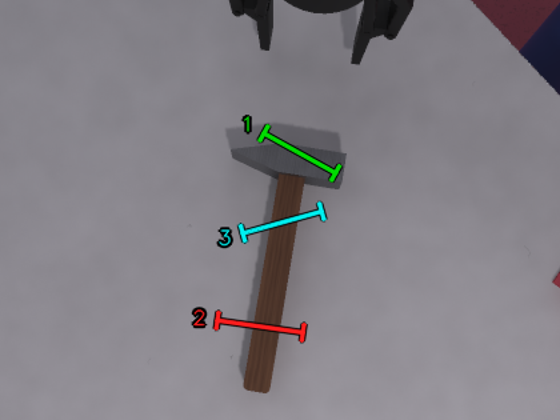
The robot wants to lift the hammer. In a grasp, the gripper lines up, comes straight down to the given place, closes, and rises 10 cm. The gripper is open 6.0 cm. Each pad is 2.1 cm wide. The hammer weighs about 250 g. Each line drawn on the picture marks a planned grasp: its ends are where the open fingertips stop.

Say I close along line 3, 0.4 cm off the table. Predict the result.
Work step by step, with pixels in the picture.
Open fingertips: (242, 233) and (321, 211)
Way in: clear.
The fingers overlap it by 1.1 cm from their tips.
Width at the pads: 3.0 cm
Once gripped, the pads press on it head-on.
Weight: about 250 g
Center of mass: (295, 177), 3.2 cm horizontally from the middle of where it's gripped
The pads can hold that.
Answer: It's held firmly, and lifts cleanly.
